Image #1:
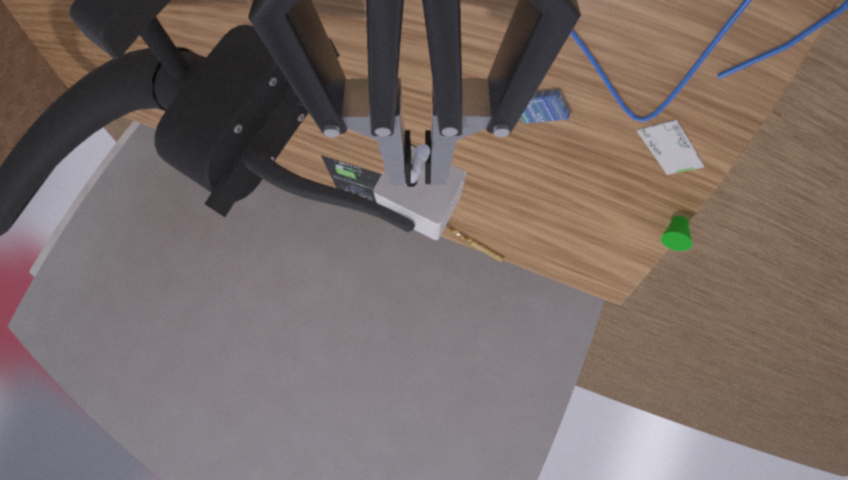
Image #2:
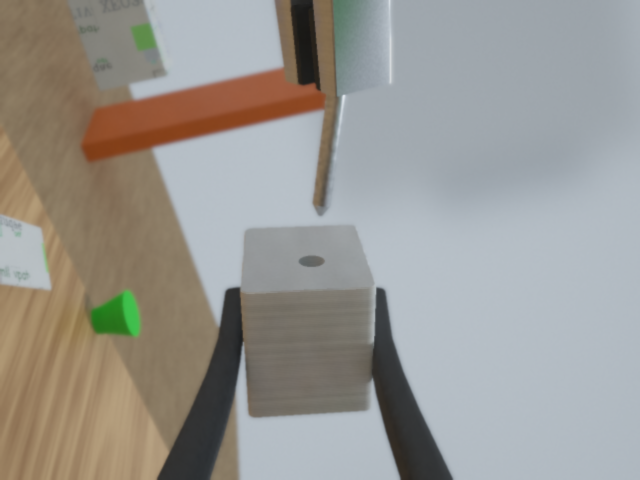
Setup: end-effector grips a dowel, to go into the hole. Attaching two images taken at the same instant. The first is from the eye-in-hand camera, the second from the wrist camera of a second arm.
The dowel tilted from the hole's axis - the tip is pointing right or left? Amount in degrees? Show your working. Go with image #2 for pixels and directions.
Tip at (320, 215)
20 mm back along its center line: (331, 127)
If it were straight, that would be at (319, 129)
The difference has a component of 12.4 px right
At about 4.6 px/mm, that's 12.4 / 4.6 = 2.7 mm
Its tail end leans asin(2.7 / 20) = 8° that way, so its tip points left
Final answer: left, 8°
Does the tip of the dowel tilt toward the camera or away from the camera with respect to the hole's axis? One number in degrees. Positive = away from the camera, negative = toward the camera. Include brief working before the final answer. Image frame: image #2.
If it were straight, the dowel would be seen about 68° from end-on
It's seen about 78° from end-on
Its tail end leans 78 - 68 = 10° away from the camera, so its tip points toward the camera
Final answer: -10
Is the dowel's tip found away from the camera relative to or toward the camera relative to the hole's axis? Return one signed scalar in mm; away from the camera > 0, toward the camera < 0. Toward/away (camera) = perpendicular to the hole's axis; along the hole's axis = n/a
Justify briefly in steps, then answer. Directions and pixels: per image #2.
Image #2: tip at (320, 215), hole at (311, 261)
Image #1: tip at (412, 178), hole at (411, 181)
Let g be the gap along the axis, d the offset away from image #2's camera, and s the offset to the right in image #2
s ≈ 2.0 mm
In image #2 it looks 10.3 mm out along the axis: 0.9 g + 0.44 d = 10.3
In image #1 it looks 0.4 mm across the axis (right is positive): 0.81 d - 0.59 s = 0.4
Solving: g = 10.5 mm, d = 2.0 mm
Final answer: 2.0
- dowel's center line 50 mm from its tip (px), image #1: (420, 158)
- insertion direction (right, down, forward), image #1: [0.00, 0.22, 0.98]
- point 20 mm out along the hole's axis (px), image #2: (310, 178)
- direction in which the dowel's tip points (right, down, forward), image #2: [-0.13, 0.96, 0.23]
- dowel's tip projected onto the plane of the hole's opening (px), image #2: (320, 257)
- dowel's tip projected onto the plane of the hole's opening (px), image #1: (412, 186)
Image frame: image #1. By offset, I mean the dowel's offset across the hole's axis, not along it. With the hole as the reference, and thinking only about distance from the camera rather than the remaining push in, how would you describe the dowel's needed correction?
Further from the camera
